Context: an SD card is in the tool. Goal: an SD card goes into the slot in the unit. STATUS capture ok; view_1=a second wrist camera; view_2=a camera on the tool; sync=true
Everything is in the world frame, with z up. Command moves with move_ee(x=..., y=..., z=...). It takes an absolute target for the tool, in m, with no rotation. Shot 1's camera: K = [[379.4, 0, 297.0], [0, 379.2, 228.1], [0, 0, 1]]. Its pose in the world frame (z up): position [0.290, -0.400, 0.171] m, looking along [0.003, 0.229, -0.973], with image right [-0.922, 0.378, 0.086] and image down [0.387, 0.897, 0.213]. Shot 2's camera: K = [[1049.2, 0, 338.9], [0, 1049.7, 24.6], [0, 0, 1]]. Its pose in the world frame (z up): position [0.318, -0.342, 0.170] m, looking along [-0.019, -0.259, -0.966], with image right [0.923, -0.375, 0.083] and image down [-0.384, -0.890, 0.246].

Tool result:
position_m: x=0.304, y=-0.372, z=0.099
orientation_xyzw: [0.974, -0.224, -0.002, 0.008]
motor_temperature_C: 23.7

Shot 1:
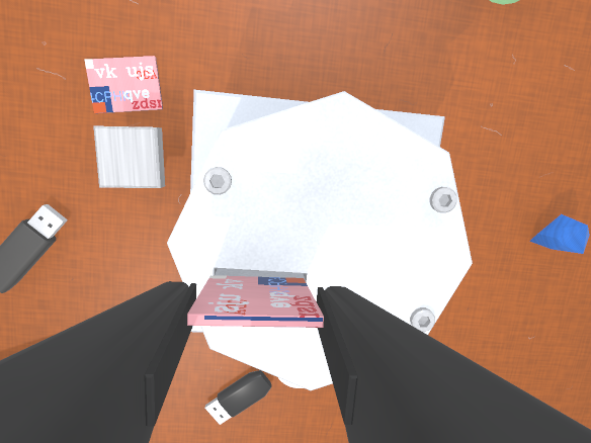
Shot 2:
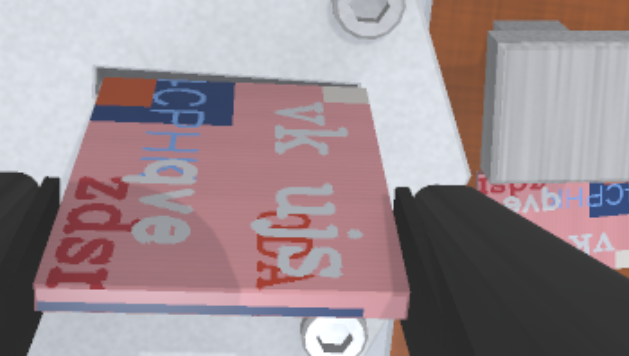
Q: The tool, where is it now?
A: x=0.304, y=-0.372, z=0.099

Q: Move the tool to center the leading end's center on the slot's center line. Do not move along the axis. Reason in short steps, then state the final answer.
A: Now at x=0.304, y=-0.372, z=0.099
Move by x=-0.001, y=0.000, z=0.000
x: 0.304 - 0.001 = 0.303
y: -0.372 + 0.000 = -0.372
z: 0.099 + 0.000 = 0.099
Final answer: move_ee(x=0.303, y=-0.372, z=0.099)
